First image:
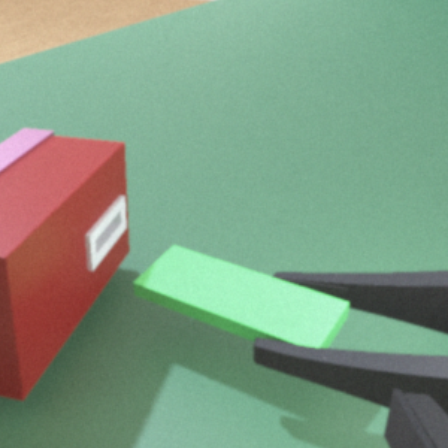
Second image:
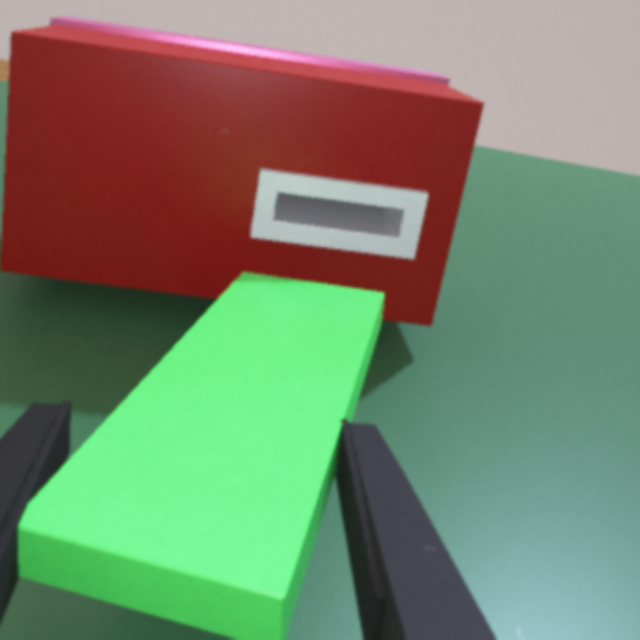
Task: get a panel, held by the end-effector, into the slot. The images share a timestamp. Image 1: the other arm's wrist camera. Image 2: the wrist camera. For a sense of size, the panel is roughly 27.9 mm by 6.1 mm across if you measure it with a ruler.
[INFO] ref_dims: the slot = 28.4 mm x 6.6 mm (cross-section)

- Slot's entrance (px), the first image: (109, 231)
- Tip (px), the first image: (154, 269)
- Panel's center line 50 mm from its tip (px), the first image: (268, 309)
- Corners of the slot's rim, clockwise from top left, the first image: (121, 209), (122, 223), (96, 255), (95, 240)
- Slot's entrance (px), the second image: (338, 215)
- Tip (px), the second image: (311, 296)
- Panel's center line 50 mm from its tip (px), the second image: (225, 440)
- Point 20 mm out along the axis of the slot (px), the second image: (351, 247)
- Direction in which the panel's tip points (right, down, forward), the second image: [0.27, -0.23, 0.93]
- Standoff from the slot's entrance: 21.1 mm
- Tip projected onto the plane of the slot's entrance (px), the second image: (303, 257)
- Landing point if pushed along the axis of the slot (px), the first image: (105, 262)

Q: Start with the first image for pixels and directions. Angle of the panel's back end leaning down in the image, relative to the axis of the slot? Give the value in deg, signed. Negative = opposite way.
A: 9

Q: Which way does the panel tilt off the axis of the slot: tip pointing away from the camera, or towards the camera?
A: Away

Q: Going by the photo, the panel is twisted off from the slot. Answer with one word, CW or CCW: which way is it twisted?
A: CCW

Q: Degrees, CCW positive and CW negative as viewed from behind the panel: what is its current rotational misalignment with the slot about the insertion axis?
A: 6°
